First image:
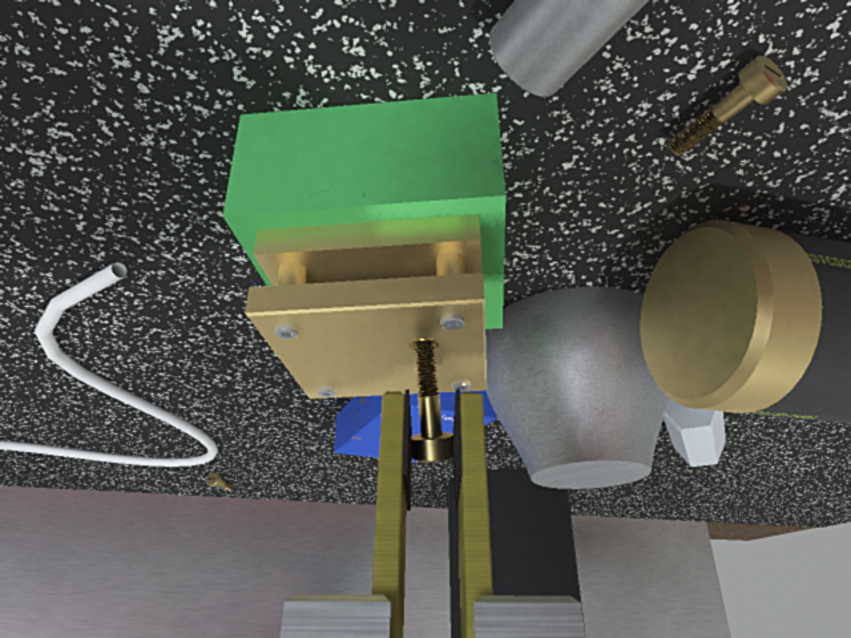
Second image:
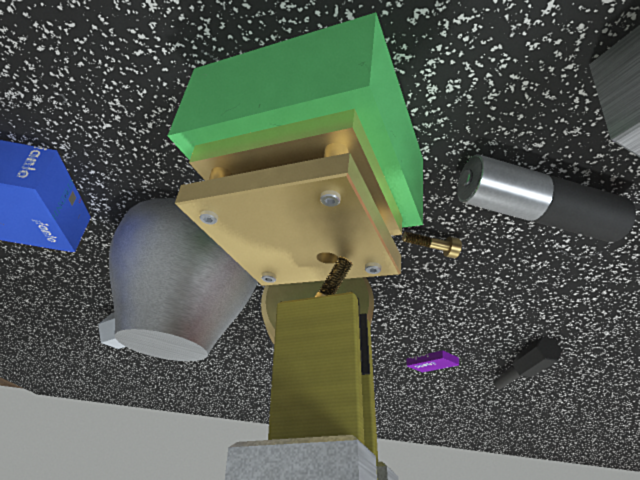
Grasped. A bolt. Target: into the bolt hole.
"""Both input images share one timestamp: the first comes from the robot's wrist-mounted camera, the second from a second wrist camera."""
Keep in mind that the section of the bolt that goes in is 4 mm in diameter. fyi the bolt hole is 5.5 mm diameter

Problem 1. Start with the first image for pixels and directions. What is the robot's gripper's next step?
Swing the bolt's back end 4.0° to the left and 26.8° toward the viewer, pivoting on its tip. Shift the bolt 5 mm away from the viewer. Then guide it straight in.

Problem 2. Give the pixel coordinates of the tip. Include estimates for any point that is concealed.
(423, 338)

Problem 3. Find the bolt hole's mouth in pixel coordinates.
(423, 345)

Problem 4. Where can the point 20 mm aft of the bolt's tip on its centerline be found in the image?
(433, 451)

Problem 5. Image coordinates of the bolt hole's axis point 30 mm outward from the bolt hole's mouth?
(425, 513)

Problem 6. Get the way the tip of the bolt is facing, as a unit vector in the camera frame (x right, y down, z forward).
[-0.08, -1.00, 0.02]

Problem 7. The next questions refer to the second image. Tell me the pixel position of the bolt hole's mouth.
(327, 258)

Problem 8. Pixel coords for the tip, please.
(346, 260)

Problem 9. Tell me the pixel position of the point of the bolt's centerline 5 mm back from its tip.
(335, 278)

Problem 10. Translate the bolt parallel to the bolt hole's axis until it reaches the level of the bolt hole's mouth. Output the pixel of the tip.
(346, 257)

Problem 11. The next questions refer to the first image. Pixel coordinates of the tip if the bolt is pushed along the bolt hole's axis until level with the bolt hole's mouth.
(423, 333)

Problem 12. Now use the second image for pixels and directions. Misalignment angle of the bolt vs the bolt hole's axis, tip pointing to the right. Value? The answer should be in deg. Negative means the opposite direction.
23.9

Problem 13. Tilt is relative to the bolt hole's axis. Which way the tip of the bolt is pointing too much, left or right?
It points too much to the right.
